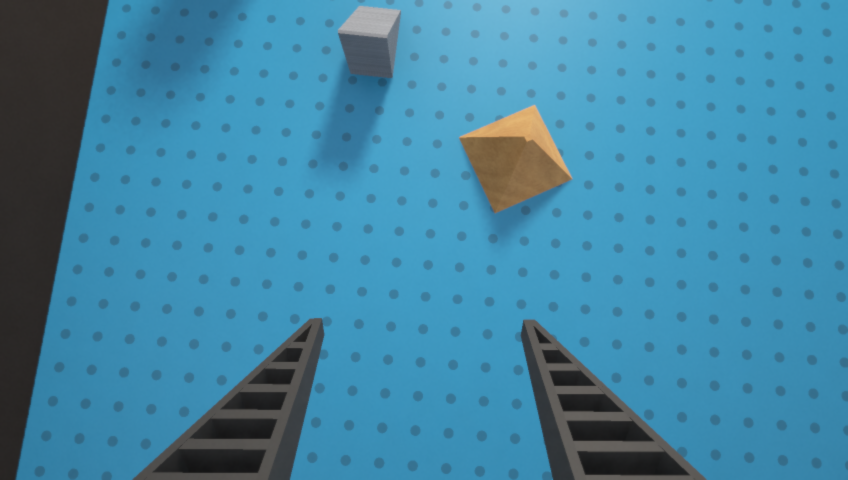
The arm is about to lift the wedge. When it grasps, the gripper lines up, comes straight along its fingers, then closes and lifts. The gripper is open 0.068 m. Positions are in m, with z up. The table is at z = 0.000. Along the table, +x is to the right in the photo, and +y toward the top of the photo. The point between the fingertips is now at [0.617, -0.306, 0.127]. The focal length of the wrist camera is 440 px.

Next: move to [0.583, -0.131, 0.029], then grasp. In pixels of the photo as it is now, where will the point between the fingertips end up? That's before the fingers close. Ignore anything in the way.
[368, 29]

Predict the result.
It's held firmly, and lifts cleanly.
